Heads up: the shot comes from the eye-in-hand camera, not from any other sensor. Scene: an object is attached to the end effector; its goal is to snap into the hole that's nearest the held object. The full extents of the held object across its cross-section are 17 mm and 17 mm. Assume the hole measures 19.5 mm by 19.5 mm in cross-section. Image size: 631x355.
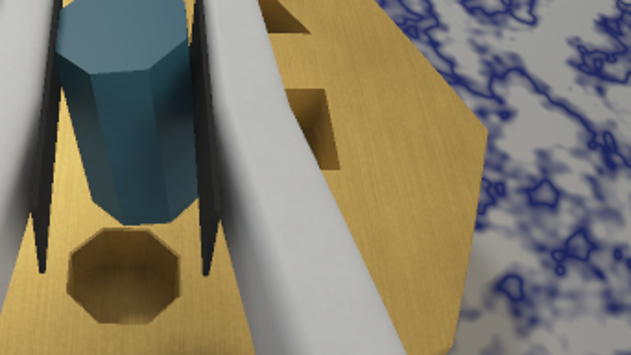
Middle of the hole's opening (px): [124, 274]
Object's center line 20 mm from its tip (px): [131, 92]
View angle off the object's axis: 38 degrees
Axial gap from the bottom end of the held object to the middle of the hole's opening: 2.6 cm
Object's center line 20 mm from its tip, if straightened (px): [152, 92]
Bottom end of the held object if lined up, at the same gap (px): [127, 189]
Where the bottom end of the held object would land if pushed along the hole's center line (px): [141, 265]
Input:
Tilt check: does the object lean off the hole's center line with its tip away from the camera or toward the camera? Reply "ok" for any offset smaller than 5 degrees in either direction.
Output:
ok
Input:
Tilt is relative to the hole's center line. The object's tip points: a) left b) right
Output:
b
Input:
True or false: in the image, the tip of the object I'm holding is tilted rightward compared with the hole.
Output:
True
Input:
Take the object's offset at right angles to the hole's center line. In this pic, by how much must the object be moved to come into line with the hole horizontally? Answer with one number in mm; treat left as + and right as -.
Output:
+3 mm
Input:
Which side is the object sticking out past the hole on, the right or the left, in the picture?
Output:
right
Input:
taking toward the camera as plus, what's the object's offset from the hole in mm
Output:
-2 mm
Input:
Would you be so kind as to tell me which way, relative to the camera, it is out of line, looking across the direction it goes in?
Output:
Away from the camera
